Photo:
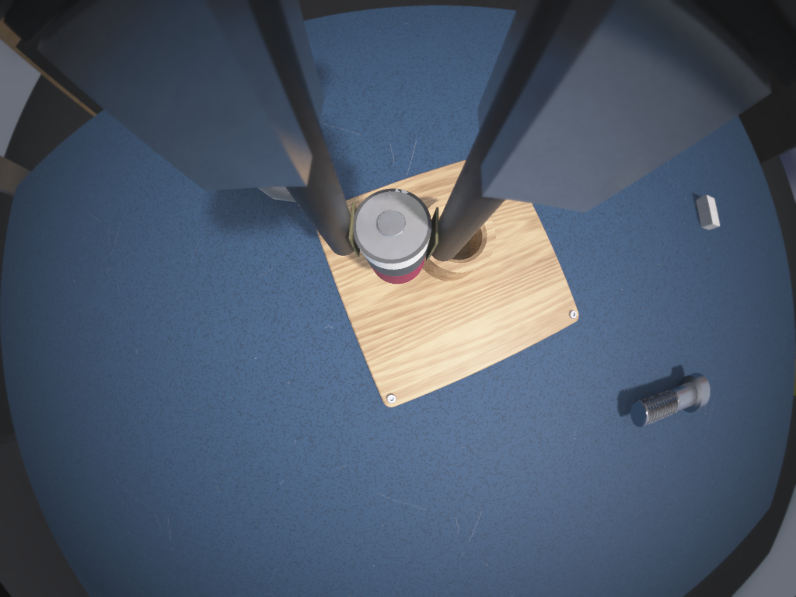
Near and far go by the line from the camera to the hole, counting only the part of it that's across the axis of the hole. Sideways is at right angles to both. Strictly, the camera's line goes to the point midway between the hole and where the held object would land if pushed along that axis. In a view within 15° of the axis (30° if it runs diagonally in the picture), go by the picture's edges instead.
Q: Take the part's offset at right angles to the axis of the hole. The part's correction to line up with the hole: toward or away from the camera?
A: Away

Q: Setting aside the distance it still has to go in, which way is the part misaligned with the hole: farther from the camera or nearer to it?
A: Nearer

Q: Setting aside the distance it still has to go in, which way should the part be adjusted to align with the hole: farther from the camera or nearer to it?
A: Farther

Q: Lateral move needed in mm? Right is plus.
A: 23.2 mm

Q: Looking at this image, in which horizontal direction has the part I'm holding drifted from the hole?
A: To the left.

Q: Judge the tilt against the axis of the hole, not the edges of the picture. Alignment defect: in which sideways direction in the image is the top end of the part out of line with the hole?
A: Left

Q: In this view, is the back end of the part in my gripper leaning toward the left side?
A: Yes

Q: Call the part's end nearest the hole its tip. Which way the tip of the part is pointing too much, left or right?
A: It points too much to the right.
